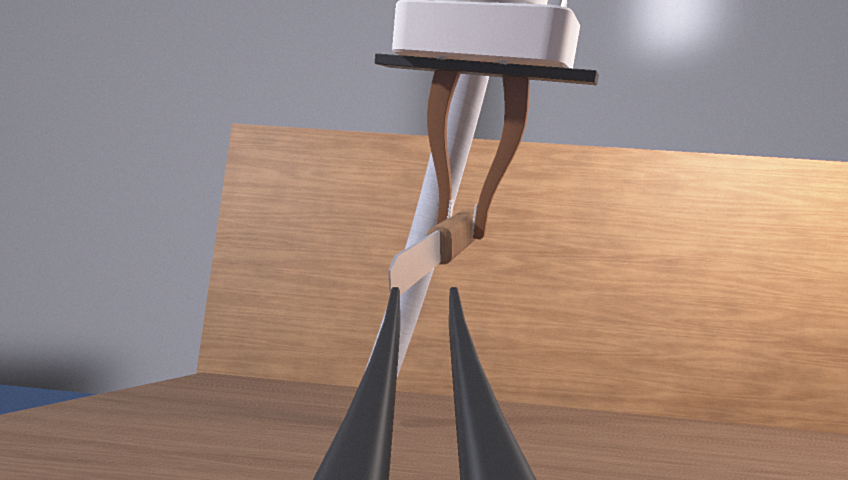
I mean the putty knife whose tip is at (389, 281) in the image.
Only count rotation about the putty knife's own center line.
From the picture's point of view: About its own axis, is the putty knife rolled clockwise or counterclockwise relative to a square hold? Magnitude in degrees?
counterclockwise, 9°
